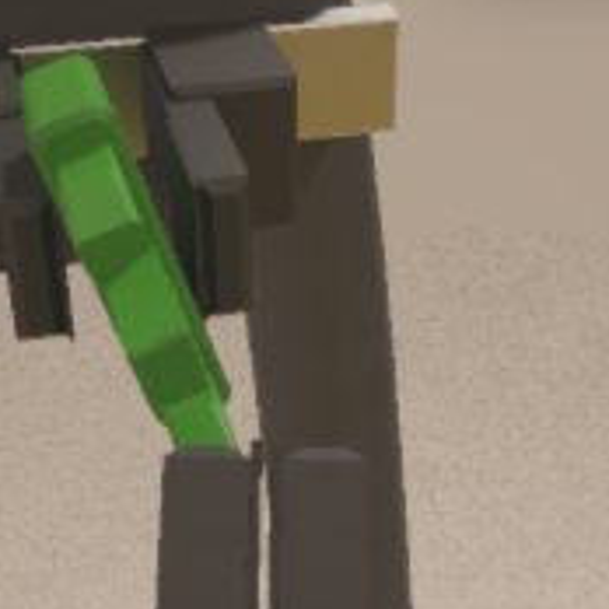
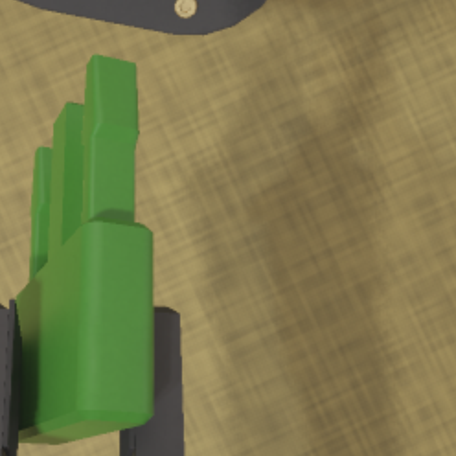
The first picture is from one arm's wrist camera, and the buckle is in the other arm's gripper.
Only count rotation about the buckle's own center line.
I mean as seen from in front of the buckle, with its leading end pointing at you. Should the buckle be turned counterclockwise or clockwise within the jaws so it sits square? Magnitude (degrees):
Clockwise, 17 degrees
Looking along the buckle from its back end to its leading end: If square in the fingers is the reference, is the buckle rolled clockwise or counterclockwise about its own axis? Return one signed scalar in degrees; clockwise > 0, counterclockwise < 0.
17
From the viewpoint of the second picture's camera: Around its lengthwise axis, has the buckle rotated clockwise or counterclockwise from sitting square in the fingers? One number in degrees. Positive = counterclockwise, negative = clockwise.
-17
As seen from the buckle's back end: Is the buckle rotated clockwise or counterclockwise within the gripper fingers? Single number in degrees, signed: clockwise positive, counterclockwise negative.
17
